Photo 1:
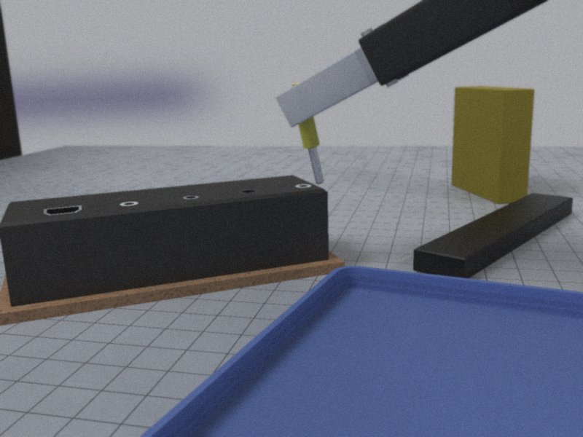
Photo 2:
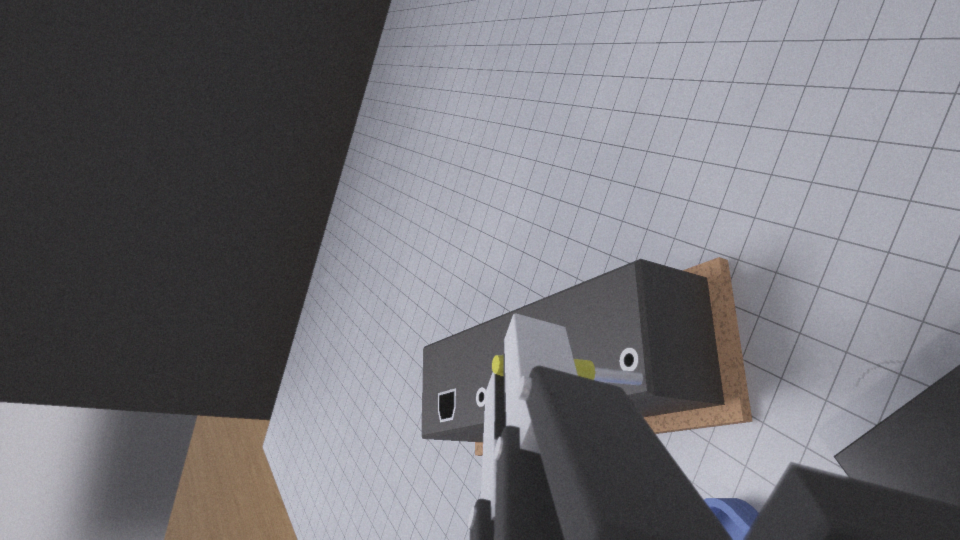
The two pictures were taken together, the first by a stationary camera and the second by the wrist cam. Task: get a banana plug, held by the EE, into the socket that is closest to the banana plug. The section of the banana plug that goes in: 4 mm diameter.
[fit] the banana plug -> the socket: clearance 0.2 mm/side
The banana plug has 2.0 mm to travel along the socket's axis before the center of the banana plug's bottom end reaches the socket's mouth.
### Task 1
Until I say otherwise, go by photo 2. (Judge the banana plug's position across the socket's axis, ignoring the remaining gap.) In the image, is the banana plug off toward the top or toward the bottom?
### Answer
Bottom
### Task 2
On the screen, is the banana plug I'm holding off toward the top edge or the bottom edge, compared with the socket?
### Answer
bottom
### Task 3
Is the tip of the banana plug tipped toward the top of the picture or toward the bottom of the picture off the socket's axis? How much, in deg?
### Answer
Up, 2 degrees
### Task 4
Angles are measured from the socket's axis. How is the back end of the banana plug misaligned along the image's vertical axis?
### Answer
Tilted down
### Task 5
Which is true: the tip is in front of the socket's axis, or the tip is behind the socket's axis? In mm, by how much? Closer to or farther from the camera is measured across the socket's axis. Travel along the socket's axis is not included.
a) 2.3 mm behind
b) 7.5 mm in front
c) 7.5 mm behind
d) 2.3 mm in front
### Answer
b
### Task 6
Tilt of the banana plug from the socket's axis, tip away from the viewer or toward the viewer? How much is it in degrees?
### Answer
Toward, 12 degrees
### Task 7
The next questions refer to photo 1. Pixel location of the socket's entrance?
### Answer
(303, 186)
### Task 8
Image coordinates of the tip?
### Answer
(320, 183)
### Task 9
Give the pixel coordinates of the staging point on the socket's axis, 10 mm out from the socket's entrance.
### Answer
(302, 165)
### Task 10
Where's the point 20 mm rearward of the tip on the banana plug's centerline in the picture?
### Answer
(310, 142)
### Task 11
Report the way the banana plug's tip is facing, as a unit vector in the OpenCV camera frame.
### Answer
[0.23, 0.93, 0.29]
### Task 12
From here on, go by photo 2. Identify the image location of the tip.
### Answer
(640, 378)
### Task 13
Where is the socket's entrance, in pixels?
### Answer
(628, 360)
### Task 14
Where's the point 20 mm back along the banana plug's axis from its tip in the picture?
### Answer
(582, 373)
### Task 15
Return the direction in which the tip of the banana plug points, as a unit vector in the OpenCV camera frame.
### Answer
[0.92, 0.14, 0.35]
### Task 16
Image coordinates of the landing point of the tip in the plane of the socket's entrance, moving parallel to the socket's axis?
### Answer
(645, 379)
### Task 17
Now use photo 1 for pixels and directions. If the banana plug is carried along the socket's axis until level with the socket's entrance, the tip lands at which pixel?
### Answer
(320, 187)
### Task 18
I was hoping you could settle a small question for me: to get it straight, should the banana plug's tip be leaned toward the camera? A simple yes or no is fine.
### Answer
Yes
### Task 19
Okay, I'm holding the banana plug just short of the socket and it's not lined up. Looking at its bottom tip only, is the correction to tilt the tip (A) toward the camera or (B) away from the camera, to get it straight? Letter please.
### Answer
A
